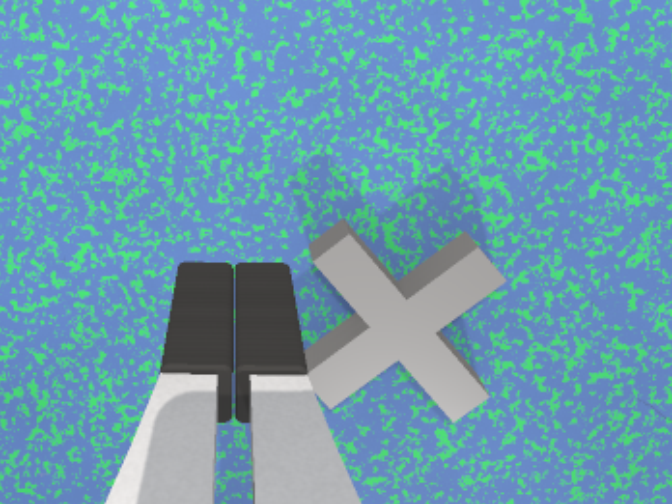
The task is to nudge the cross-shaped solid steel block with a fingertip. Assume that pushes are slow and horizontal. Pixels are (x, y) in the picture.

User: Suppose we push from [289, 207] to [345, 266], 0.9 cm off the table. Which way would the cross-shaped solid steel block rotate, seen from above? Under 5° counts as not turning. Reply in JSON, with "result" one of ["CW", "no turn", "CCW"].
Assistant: {"result": "no turn"}
